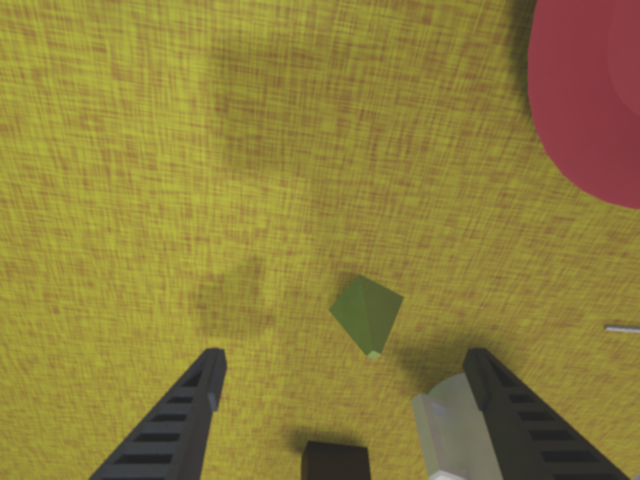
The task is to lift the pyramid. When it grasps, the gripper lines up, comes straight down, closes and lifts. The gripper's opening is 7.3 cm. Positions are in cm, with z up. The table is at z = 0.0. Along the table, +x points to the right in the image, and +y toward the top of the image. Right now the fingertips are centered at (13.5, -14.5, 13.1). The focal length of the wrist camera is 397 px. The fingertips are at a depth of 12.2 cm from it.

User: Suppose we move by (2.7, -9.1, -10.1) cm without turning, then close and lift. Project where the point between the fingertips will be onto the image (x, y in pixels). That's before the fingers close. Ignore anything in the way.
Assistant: (372, 324)

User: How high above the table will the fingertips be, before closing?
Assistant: 3.0 cm

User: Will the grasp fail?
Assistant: Yes.
